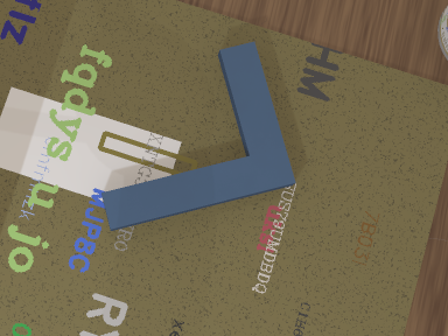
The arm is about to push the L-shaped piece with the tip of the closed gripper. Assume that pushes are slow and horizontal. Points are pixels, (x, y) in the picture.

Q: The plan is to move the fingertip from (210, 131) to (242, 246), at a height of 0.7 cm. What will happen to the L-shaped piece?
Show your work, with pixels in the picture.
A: In the picture, it goes mostly down.
The center of mass is at (217, 155).
The push's line passes through the center of mass.
Pushing down, through the center of mass, slides it with almost no turn.
Answer: It slides along with almost no turn.
